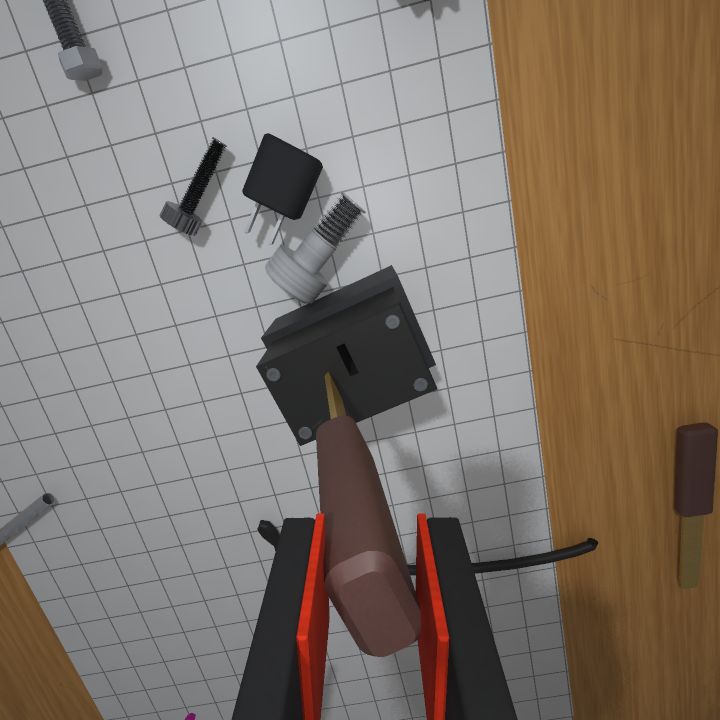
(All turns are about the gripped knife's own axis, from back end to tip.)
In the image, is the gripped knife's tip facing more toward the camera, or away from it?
away
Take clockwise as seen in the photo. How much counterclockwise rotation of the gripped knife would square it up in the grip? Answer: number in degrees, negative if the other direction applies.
-23
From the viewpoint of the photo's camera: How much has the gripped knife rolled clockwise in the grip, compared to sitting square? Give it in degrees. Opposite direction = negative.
-23
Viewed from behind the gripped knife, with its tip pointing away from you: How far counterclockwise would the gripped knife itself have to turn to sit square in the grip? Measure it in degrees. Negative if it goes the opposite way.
-23
